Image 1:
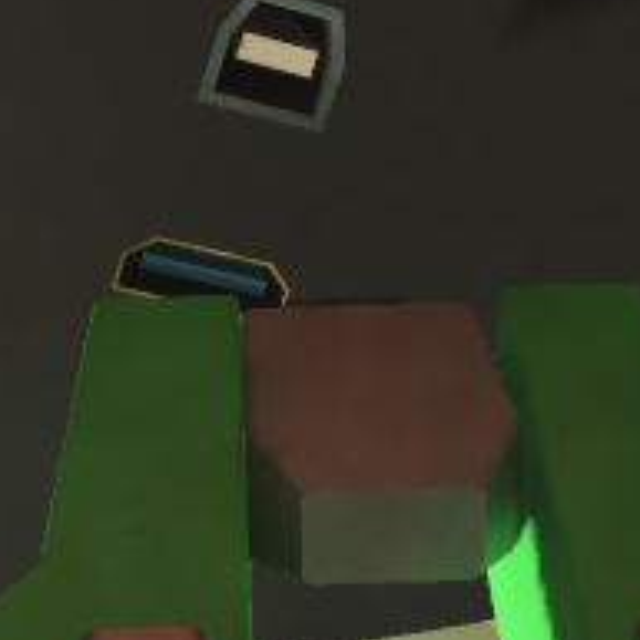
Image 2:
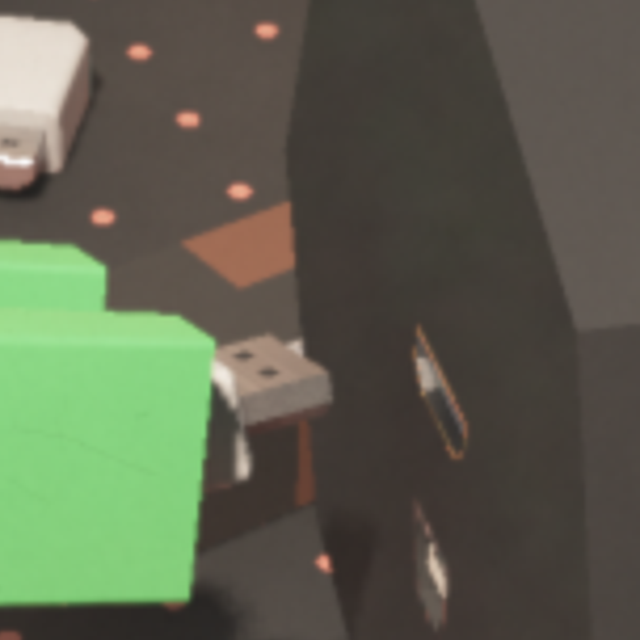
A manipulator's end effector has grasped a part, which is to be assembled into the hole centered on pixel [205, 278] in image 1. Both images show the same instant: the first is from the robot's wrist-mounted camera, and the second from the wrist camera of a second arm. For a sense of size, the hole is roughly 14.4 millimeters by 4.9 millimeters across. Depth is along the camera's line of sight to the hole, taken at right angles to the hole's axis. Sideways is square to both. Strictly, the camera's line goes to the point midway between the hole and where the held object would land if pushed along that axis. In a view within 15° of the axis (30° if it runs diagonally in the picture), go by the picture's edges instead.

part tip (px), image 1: (346, 323)
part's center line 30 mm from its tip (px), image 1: (383, 492)
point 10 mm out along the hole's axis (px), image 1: (222, 331)
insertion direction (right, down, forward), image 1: [-0.17, -0.47, 0.87]
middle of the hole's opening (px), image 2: (439, 399)
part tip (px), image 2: (304, 376)
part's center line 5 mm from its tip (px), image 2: (252, 390)
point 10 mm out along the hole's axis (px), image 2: (329, 413)
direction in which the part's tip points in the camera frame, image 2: [0.89, -0.31, 0.34]
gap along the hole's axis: 9.7 mm
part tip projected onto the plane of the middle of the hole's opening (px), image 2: (407, 363)
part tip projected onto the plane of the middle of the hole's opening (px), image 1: (322, 273)

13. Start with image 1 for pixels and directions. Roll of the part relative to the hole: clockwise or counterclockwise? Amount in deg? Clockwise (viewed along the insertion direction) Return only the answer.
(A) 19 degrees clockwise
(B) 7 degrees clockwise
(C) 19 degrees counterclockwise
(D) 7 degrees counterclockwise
C

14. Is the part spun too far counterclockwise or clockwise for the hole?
Counterclockwise

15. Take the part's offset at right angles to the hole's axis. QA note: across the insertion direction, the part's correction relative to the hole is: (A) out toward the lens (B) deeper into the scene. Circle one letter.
A

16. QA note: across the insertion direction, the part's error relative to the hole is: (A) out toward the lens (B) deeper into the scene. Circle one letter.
B

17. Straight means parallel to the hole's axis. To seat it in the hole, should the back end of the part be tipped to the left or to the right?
right

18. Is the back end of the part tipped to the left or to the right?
left

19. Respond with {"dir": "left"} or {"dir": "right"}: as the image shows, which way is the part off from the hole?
{"dir": "right"}

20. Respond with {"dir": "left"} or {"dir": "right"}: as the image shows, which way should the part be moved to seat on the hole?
{"dir": "left"}

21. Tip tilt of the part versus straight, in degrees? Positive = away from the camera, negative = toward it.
+8°

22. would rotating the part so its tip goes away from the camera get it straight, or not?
no

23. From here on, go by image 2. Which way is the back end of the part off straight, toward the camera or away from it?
Toward the camera, by 6°.

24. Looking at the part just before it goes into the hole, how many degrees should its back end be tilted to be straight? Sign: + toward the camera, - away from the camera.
-6°
